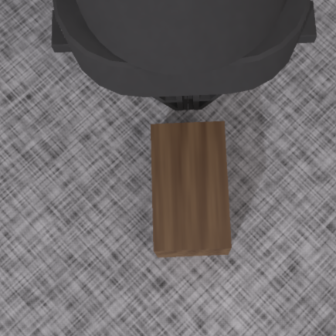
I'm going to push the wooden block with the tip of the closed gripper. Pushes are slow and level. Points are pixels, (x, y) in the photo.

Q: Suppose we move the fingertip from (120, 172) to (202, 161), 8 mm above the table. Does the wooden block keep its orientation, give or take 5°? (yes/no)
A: no
